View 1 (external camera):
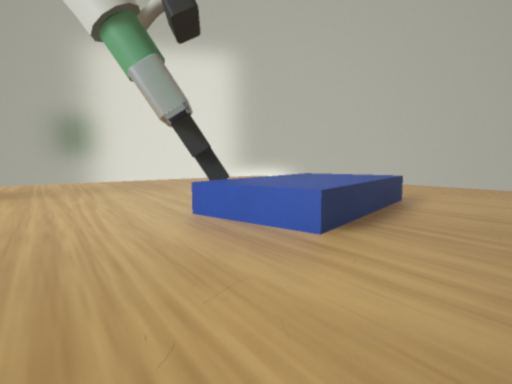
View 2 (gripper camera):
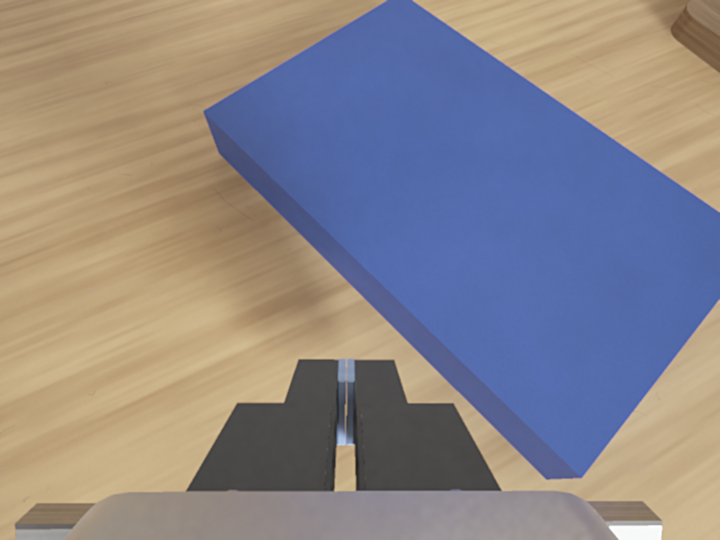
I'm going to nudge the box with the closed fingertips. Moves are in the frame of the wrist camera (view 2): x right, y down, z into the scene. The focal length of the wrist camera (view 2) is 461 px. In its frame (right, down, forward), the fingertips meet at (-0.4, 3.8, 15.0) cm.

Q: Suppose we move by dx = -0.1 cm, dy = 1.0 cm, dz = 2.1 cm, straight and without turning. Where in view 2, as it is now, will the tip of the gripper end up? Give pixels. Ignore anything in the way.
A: (346, 399)

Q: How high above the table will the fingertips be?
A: -0.1 cm

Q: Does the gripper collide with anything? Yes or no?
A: Yes
